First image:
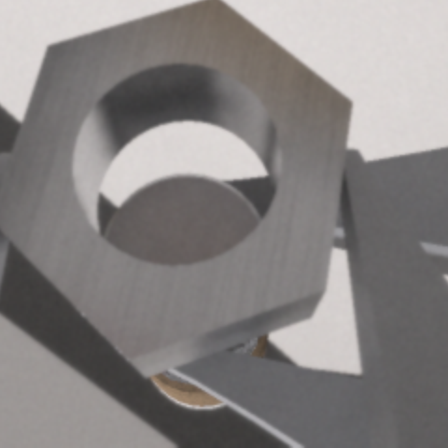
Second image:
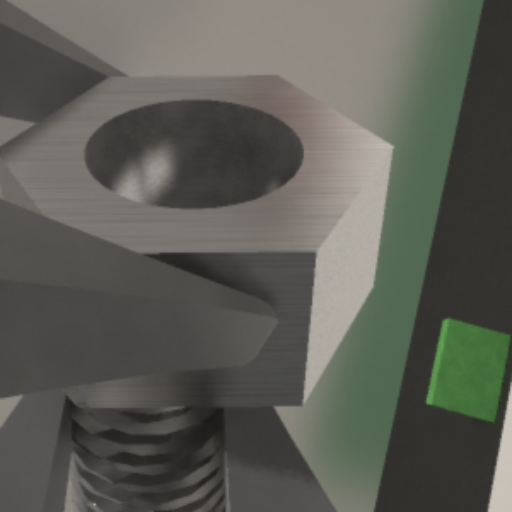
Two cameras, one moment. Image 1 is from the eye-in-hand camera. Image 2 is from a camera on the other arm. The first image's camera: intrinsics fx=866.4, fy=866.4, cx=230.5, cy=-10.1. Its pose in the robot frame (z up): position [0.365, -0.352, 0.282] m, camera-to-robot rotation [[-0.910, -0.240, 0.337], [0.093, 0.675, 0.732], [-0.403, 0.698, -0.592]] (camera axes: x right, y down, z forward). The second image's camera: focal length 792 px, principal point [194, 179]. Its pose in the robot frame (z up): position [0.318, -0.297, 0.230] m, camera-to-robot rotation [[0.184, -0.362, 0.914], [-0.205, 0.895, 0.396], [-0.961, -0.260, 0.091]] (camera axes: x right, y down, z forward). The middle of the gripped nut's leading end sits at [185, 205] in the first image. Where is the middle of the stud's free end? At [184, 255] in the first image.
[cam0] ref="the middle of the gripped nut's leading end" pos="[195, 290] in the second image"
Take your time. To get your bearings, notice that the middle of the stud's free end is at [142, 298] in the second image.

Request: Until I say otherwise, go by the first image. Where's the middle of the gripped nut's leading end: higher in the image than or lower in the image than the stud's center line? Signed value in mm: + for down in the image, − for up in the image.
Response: -6.7

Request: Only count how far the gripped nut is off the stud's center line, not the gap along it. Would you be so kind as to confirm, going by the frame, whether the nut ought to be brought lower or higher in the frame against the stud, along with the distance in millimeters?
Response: Lower, 6.7 mm
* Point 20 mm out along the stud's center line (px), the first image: [176, 217]
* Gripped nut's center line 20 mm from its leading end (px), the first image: [177, 159]
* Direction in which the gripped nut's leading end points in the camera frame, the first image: [0.00, 0.48, 0.88]
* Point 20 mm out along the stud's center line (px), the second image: [134, 159]
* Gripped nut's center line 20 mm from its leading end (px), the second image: [193, 151]
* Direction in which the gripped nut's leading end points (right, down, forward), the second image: [0.01, 0.85, 0.53]
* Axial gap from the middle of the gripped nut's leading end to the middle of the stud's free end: 0.1 mm
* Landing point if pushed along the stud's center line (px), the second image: [195, 290]
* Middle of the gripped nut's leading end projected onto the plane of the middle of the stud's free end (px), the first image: [185, 205]

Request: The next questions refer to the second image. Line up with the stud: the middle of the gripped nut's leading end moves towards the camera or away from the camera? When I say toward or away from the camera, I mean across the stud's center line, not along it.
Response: Towards

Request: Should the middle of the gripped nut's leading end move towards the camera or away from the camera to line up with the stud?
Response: Towards

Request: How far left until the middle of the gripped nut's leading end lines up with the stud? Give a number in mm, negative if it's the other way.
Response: +6.6

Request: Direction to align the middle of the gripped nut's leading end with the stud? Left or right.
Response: Left
